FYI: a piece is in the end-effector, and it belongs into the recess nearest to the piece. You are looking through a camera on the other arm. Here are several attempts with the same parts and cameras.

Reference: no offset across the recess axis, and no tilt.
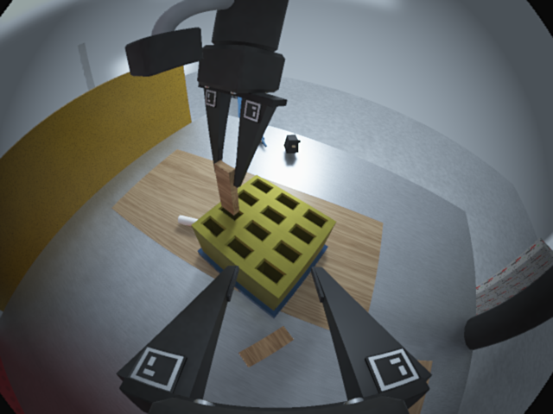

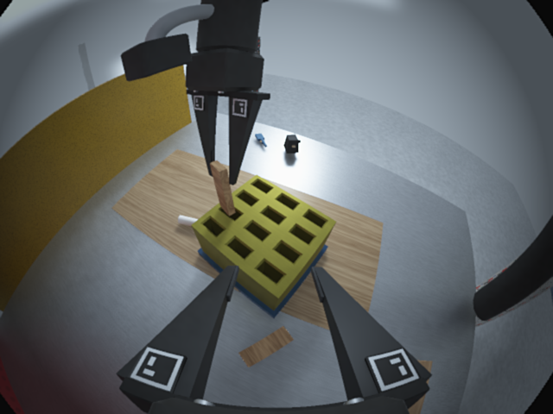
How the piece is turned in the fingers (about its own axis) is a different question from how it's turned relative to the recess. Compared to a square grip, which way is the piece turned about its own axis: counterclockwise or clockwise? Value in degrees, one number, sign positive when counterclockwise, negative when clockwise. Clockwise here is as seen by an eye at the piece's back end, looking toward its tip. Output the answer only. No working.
-19
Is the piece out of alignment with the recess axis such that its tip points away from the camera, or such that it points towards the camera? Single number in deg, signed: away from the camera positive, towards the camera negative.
-5
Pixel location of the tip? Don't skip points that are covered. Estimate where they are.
(227, 209)
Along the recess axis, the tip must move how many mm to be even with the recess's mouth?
1.2 mm

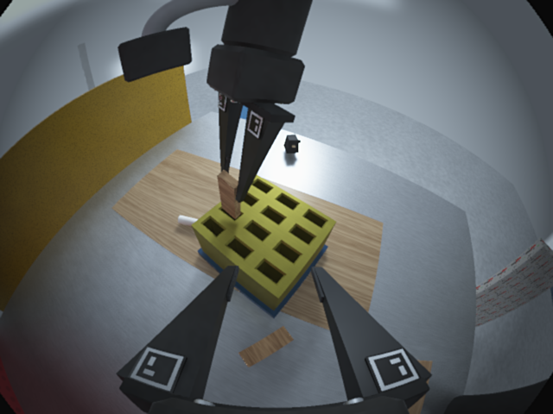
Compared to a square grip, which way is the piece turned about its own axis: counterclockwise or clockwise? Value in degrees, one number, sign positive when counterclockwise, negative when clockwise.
18
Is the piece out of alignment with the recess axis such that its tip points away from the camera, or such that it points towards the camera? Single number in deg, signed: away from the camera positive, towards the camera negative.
13
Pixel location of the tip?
(231, 210)
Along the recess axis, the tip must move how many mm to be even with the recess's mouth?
7.6 mm
